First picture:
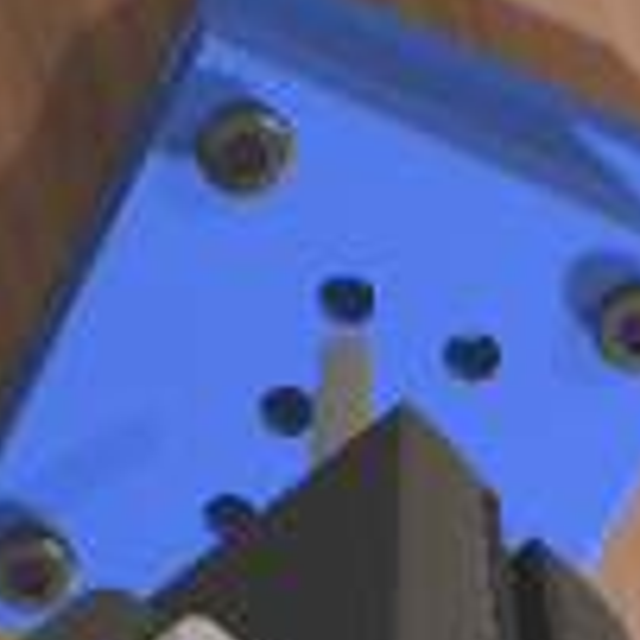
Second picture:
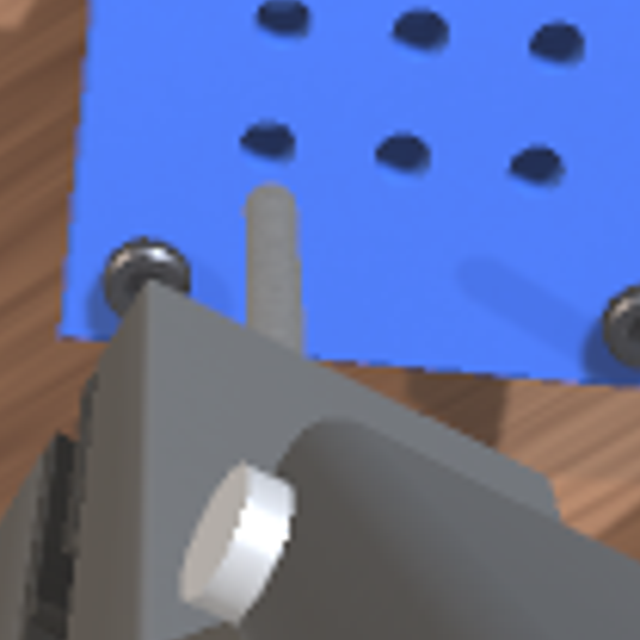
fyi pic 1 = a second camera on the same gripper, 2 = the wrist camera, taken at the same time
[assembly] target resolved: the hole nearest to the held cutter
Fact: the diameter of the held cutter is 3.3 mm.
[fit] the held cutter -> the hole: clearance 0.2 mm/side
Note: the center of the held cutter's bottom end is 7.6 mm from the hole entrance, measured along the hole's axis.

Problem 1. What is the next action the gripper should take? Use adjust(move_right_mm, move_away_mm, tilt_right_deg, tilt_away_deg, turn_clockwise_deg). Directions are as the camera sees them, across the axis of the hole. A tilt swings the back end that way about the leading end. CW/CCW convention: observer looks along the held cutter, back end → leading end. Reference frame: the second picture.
adjust(0.0, 0.0, 0, 0, 0)
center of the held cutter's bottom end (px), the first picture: (343, 357)
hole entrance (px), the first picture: (346, 300)
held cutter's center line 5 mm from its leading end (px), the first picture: (341, 396)
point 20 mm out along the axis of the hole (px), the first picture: (338, 460)
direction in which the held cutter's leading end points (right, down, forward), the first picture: [0.04, -0.33, 0.94]
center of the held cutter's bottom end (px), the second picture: (270, 203)
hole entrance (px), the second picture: (267, 146)
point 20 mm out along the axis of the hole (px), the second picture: (274, 308)
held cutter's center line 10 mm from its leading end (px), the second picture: (273, 287)
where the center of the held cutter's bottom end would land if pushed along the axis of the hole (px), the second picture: (267, 146)
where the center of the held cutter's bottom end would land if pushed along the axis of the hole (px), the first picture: (346, 300)
